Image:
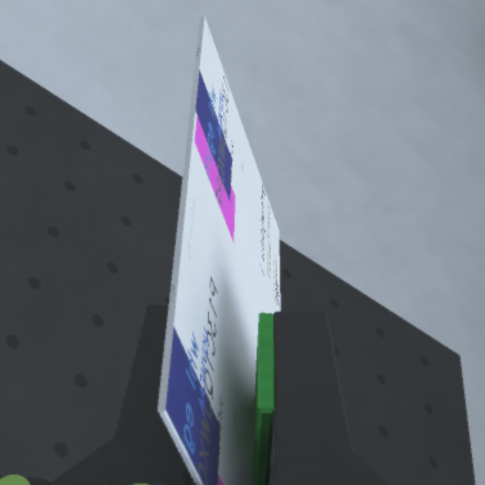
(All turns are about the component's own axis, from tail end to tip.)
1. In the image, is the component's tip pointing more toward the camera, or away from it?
Away
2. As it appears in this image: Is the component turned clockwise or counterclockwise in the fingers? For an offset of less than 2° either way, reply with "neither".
Counterclockwise
